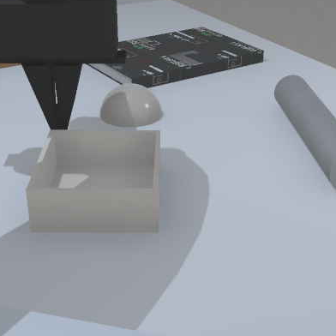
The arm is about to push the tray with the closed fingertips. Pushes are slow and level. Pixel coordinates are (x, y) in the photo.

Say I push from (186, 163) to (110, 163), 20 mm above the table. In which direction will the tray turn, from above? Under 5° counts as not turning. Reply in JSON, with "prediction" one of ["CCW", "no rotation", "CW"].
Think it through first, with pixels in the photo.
In the photo, it goes mostly left.
The center of mass is at (100, 183). Projected to the push's height, it's at (100, 176).
The push's line passes above the center of mass.
Pushing left, above the center of mass, turns it counterclockwise.
Answer: {"prediction": "CCW"}
